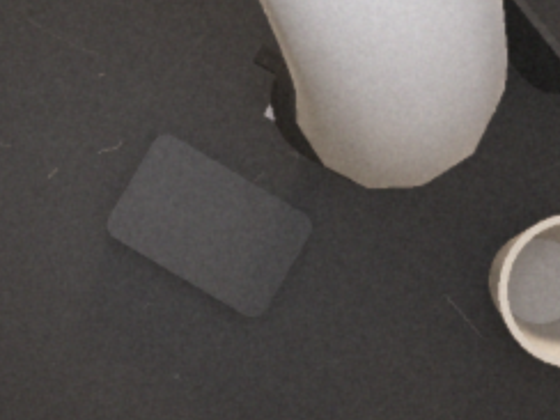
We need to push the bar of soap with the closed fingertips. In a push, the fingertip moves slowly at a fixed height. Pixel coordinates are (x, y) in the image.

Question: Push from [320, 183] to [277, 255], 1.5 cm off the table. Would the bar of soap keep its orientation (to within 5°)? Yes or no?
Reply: No
